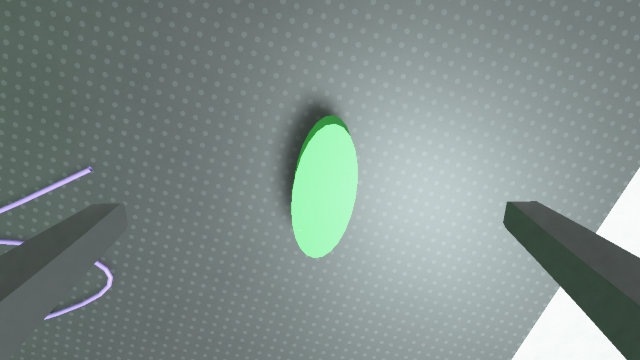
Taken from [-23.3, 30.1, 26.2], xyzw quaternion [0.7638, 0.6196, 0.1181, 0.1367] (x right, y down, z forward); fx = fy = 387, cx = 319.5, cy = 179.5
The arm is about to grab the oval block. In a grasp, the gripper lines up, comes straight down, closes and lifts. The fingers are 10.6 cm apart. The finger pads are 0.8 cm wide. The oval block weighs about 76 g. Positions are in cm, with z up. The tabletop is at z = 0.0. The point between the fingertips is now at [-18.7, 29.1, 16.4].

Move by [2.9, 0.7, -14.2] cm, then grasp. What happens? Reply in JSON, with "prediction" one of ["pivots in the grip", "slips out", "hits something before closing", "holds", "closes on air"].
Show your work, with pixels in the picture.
Open fingertips: [253, 156] and [417, 155]
Their height above the table: 2.2 cm
Way in: clear.
The fingers overlap it by 0.5 cm from their tips.
Width at the pads: 3.6 cm
Once gripped, the pads press on it about 15° from head-on.
Weight: about 76 g
Center of mass: [323, 187], 2.5 cm horizontally from the middle of where it's gripped
The pads can hold that.
Answer: {"prediction": "holds"}

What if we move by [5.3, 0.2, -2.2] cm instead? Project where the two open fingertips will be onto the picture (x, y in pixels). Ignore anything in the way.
[209, 311] and [488, 309]

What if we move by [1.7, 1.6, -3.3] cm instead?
[224, 207] and [509, 205]
